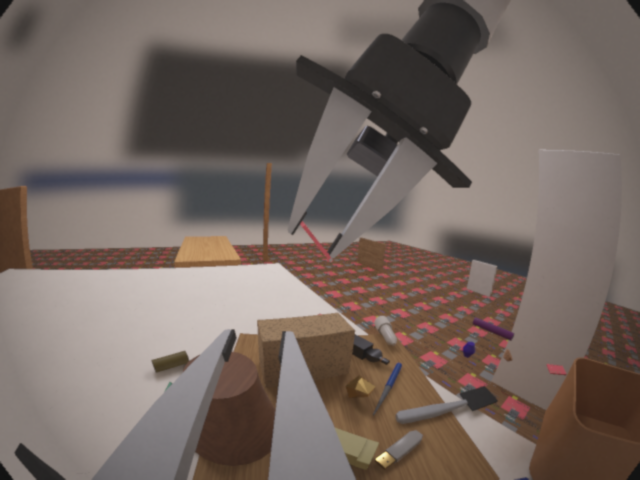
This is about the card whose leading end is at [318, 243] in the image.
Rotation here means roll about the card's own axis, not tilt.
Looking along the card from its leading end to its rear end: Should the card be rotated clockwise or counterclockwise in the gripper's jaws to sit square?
Counterclockwise
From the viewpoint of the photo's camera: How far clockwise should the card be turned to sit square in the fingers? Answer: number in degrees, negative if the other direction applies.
-19.8
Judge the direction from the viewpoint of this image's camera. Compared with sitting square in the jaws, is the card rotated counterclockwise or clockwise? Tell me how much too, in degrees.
Clockwise, 19.8°
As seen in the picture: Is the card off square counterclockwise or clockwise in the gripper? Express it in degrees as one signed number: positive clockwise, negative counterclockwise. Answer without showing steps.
19.8
